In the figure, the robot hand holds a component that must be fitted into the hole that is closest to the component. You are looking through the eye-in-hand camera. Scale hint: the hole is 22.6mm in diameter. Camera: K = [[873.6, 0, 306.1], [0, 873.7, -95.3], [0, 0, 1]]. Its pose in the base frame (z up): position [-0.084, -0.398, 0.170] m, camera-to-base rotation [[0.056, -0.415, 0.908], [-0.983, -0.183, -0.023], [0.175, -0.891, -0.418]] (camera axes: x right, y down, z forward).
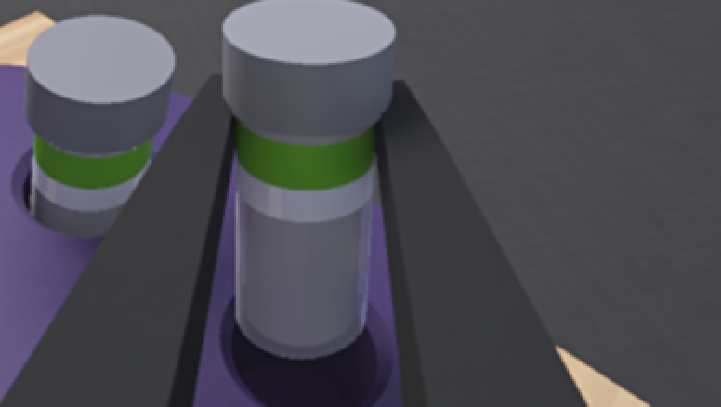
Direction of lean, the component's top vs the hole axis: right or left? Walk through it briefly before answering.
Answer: Leading end at (300, 314)
30 mm back along its center line: (305, 137)
If it were straight, that would be at (338, 162)
The difference has a component of 38.9 px left
At about 7.17 px/mm, that's 38.9 / 7.17 = 5.4 mm
Its top leans asin(5.4 / 30) = 10° that way, so its leading end points right
Final answer: left
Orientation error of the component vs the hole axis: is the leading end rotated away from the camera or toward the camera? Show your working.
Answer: If it were straight, the component would be seen about 41° from end-on
It's seen about 50° from end-on
Its top leans 50 - 41 = 9° away from the camera, so its leading end points toward the camera
Final answer: toward
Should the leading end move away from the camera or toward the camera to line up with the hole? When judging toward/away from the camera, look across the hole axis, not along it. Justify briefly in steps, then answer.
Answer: Leading end at (300, 314), hole at (307, 340)
Gap along the axis ≈ 3.0 mm
Pushed straight in, it lands at (297, 328)
Its miss has a component of 8.2 px away from the camera
Scale that way ≈ 5.59 px/mm
Offset = 8.2 / 5.59 = 1.5 mm
Final answer: toward
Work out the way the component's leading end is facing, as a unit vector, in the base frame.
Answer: [-0.17, -0.16, -0.97]
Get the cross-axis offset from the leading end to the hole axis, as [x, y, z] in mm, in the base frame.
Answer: [-1.7, -1.6, 0.0]
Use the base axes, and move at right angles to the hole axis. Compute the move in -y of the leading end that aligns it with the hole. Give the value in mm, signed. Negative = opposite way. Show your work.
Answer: Move right ≈ 1.8 mm, along [-0.15, -0.99, 0.00]
Move away from the camera ≈ -1.5 mm, along [0.99, -0.15, 0.00]
y: 1.8 × -0.99 + -1.5 × -0.15 = -1.6 mm
Final answer: 1.6
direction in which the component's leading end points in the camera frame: [-0.03, 0.97, 0.26]
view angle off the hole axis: 40°
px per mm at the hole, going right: 6.7
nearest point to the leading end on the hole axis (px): (310, 326)
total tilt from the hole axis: 13°
